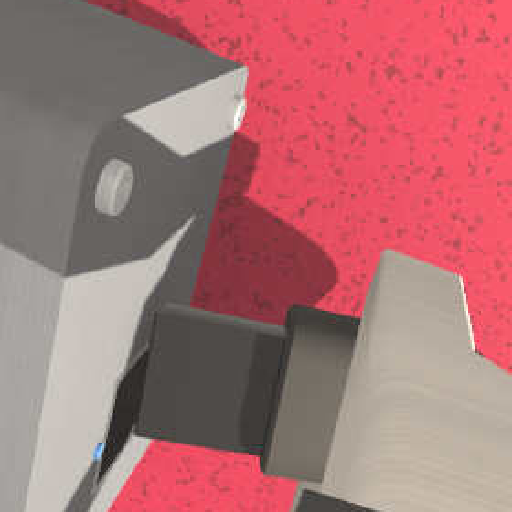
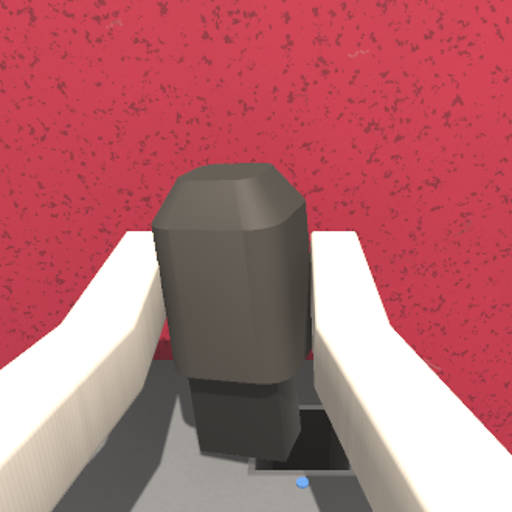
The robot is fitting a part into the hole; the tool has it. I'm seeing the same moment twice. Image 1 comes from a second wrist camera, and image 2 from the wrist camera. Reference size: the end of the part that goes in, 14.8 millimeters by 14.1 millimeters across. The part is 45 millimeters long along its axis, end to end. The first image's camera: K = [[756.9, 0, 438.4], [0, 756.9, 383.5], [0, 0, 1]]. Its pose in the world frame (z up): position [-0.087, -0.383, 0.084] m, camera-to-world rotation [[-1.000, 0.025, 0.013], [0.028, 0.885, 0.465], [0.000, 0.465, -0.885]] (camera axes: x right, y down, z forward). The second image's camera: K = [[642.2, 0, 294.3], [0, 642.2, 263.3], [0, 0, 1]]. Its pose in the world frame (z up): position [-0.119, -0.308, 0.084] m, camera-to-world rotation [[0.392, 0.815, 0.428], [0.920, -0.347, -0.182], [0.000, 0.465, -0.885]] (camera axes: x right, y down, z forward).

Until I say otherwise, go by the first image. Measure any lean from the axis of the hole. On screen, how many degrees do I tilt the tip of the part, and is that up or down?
8°, up
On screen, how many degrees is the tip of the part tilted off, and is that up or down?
8°, down
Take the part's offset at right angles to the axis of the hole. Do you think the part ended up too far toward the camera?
Yes
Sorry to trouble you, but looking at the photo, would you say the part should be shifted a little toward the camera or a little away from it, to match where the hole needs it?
away
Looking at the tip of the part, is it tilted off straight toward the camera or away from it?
Toward
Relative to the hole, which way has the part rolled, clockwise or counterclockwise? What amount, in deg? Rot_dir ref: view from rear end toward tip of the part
clockwise, 17°
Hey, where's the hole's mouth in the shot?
[128, 406]
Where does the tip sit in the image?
[153, 362]
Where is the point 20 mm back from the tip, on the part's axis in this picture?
[315, 392]
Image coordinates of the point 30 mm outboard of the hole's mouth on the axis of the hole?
[353, 478]
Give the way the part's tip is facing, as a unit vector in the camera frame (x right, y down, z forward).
[-0.95, -0.19, -0.25]
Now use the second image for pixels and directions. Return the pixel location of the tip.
[257, 431]
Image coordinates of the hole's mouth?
[302, 438]
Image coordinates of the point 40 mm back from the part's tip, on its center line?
[229, 203]
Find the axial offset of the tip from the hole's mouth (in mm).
2 mm
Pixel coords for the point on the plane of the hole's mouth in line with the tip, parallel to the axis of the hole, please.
[257, 439]
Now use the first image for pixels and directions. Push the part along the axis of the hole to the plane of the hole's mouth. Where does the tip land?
[139, 357]
